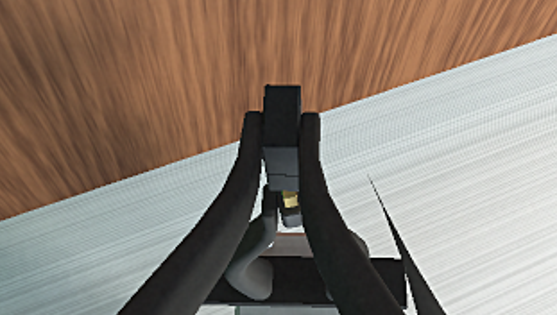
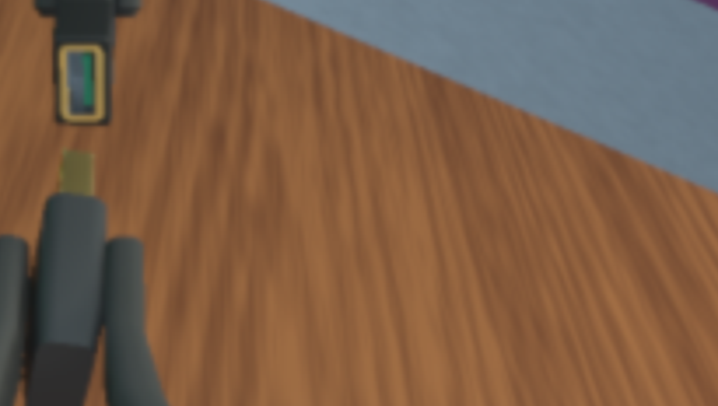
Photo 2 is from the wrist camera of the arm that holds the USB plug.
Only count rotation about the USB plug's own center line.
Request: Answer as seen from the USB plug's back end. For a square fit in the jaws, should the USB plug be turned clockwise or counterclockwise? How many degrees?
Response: 10 degrees counterclockwise
